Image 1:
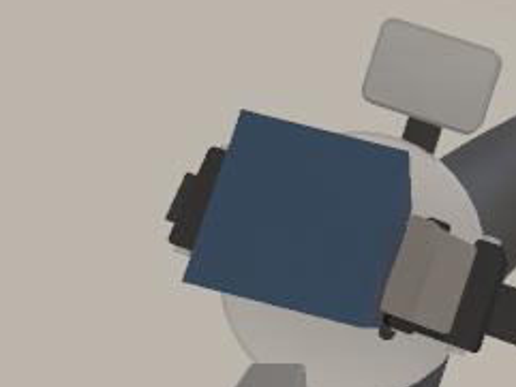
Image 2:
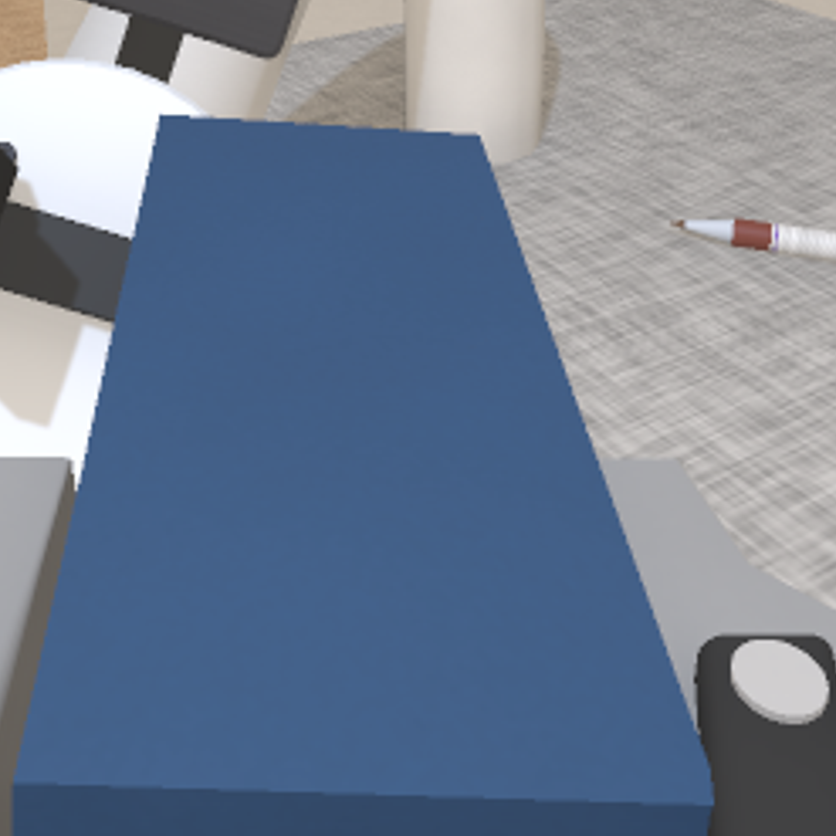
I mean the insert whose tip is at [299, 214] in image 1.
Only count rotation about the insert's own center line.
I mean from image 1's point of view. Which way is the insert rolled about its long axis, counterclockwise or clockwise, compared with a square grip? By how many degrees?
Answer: counterclockwise, 5°
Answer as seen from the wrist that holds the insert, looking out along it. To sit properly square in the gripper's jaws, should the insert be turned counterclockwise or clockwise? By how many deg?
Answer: counterclockwise, 5°
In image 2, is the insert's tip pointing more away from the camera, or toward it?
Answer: away
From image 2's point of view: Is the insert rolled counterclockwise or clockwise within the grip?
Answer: clockwise
